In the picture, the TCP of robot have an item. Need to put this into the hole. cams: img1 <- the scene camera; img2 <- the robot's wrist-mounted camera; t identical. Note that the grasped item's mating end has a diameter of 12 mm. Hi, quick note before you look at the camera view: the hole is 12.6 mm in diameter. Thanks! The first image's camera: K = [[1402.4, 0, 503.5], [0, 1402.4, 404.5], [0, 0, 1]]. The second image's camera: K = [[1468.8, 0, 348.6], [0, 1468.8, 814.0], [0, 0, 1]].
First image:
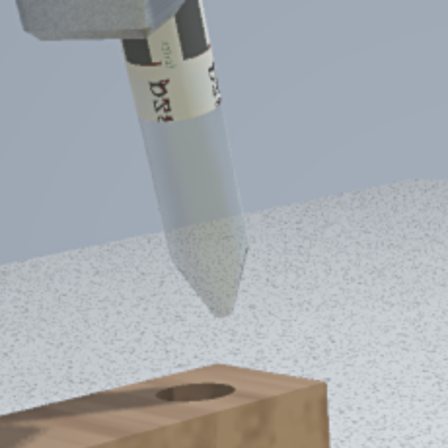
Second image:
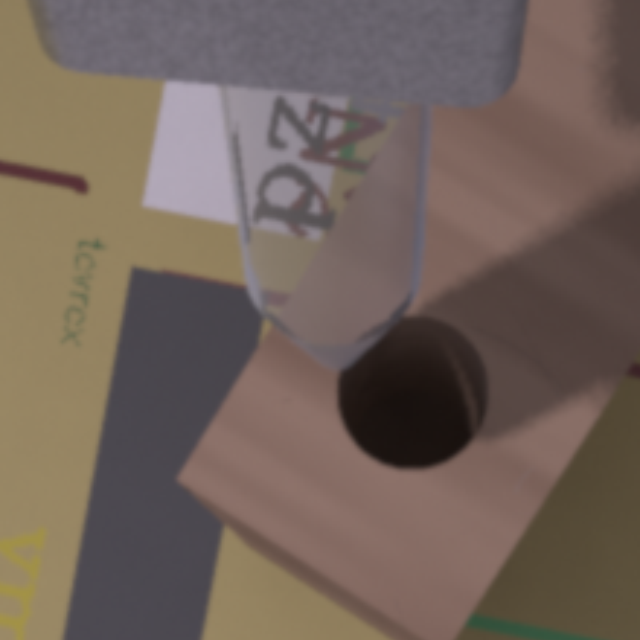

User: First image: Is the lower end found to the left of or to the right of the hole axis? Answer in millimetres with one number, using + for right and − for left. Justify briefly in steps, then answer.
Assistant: Lower end at (223, 313), hole at (195, 392)
Gap along the axis ≈ 12.8 mm
Pushed straight in, it lands at (229, 392)
Its miss has a component of 33.7 px right
Scale that way ≈ 6.41 px/mm
Offset = 33.7 / 6.41 = 5.3 mm
So: 5.3

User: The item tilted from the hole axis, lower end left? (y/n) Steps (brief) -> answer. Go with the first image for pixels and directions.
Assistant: Lower end at (223, 313)
30 mm back along its center line: (184, 132)
If it were straight, that would be at (208, 118)
The difference has a component of 24.9 px left
At about 6.87 px/mm, that's 24.9 / 6.87 = 3.6 mm
Its top leans asin(3.6 / 30) = 7° that way, so its lower end points right
So: no

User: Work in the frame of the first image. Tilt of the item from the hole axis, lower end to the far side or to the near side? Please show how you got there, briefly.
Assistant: If it were straight, the item would be seen about 80° from end-on
It's seen about 63° from end-on
Its top leans 80 - 63 = 17° to the near side, so its lower end points to the far side
So: far side

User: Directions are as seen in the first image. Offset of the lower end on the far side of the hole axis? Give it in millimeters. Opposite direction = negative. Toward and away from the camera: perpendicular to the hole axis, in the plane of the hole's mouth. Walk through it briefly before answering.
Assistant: Lower end at (223, 313), hole at (195, 392)
Gap along the axis ≈ 12.8 mm
Pushed straight in, it lands at (229, 392)
Its miss has a component of 3.1 px to the near side
Scale that way ≈ 1.41 px/mm
Offset = 3.1 / 1.41 = 2.2 mm
So: -2.2
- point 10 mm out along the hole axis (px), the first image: (190, 330)
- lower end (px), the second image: (336, 352)
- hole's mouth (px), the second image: (412, 393)
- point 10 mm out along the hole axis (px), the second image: (413, 366)
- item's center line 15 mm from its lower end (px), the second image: (332, 226)
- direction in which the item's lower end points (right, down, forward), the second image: [0.01, 0.23, 0.97]
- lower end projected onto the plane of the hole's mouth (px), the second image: (344, 388)
